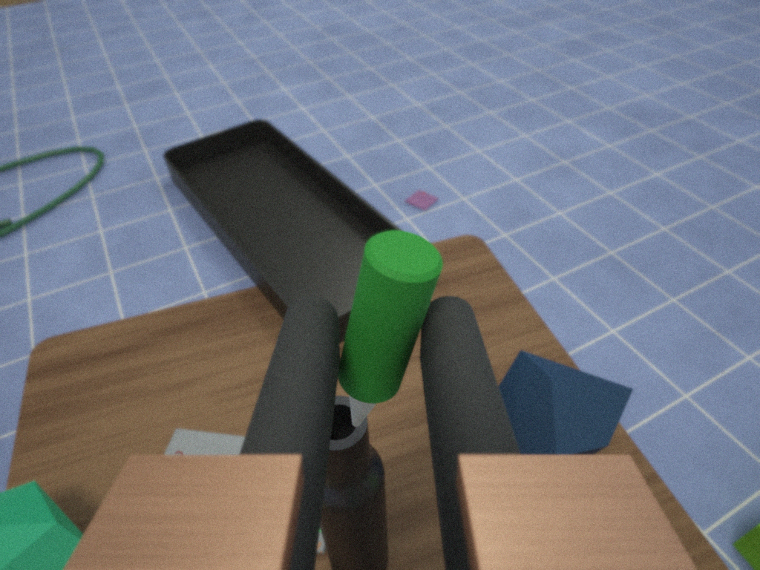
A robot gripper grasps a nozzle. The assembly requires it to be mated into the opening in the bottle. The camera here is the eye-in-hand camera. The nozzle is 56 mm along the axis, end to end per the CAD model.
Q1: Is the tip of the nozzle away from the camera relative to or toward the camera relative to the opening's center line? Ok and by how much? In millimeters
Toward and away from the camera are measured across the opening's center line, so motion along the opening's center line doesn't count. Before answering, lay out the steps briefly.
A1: Leading end at (356, 423), opening at (337, 421)
Gap along the axis ≈ 4.7 mm
Pushed straight in, it lands at (357, 432)
Its miss has a component of 13.8 px toward the camera
Scale that way ≈ 3.41 px/mm
Offset = 13.8 / 3.41 = 4.0 mm
Answer: Toward, 4.0 mm
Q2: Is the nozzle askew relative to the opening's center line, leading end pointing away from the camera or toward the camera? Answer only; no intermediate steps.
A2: Toward
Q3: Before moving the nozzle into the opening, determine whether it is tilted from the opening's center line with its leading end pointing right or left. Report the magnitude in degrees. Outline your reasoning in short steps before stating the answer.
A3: Leading end at (356, 423)
50 mm back along its center line: (398, 277)
If it were straight, that would be at (340, 285)
The difference has a component of 59.2 px right
At about 5.28 px/mm, that's 59.2 / 5.28 = 11.2 mm
Its upper end leans asin(11.2 / 50) = 13° that way, so its leading end points left
Answer: Left, 13 degrees
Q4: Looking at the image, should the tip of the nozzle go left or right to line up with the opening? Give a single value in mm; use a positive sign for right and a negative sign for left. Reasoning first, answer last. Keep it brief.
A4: Leading end at (356, 423), opening at (337, 421)
Gap along the axis ≈ 4.7 mm
Pushed straight in, it lands at (357, 432)
Its miss has a component of 18.2 px right
Scale that way ≈ 3.82 px/mm
Offset = 18.2 / 3.82 = 4.8 mm
Answer: -4.8
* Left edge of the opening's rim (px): (317, 425)
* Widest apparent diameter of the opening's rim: 41 px
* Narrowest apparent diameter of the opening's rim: 35 px
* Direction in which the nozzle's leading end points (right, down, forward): [-0.19, 0.73, 0.65]
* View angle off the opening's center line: 30 degrees
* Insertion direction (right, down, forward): [0.03, 0.70, 0.71]
